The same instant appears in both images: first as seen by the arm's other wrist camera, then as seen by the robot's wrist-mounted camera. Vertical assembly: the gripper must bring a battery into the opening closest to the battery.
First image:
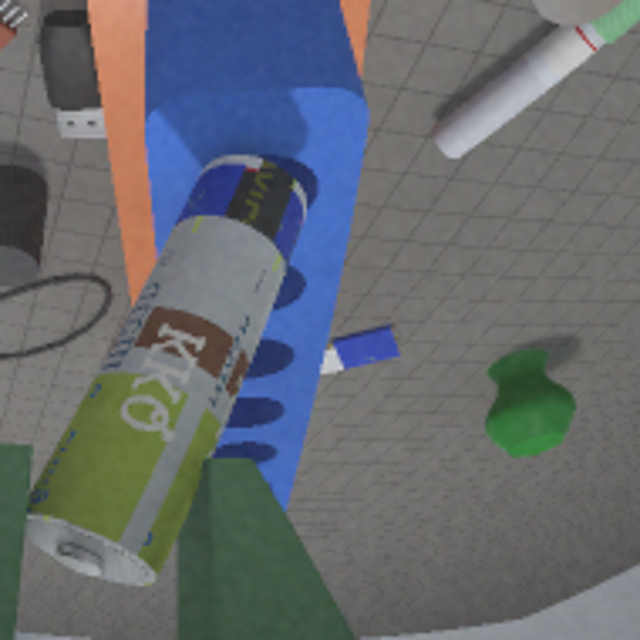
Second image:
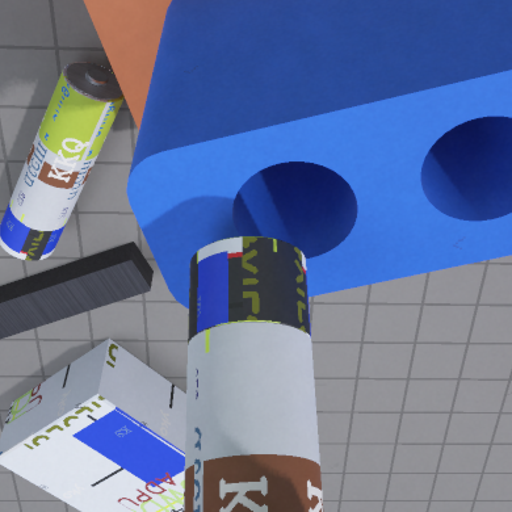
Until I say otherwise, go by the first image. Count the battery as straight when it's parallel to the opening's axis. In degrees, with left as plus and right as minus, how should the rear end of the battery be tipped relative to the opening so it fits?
-21°
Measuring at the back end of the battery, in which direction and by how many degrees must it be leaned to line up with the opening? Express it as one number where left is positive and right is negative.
-21°
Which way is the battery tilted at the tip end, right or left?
Right
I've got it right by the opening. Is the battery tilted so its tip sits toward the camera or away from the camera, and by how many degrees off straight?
Tip away from the camera, 7°
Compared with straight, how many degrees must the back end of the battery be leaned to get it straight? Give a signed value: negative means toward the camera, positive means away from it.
+7°
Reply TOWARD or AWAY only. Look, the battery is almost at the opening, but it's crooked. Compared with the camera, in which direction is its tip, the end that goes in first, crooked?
AWAY
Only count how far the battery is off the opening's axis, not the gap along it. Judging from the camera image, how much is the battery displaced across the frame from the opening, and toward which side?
1.0 mm toward the left
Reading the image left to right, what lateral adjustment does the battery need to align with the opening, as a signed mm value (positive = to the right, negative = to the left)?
+1.0 mm
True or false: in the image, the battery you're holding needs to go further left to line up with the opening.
False
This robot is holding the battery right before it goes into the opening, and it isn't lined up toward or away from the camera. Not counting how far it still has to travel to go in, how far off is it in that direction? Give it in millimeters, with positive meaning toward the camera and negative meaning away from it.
+6.8 mm
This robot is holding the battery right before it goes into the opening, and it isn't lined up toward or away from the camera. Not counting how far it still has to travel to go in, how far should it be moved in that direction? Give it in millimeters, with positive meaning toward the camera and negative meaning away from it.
-6.8 mm
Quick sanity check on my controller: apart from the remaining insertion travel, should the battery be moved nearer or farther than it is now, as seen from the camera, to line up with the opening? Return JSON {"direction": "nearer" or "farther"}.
{"direction": "farther"}
